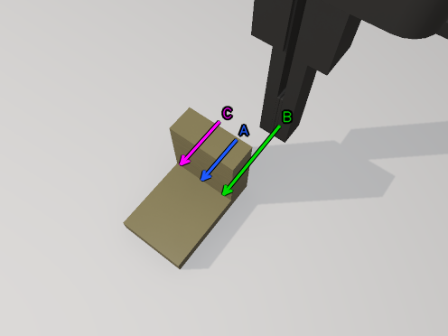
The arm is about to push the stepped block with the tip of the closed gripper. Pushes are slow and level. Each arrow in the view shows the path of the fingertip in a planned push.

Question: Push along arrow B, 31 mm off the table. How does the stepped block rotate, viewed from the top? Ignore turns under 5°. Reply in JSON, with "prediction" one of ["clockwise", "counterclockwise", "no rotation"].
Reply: {"prediction": "clockwise"}
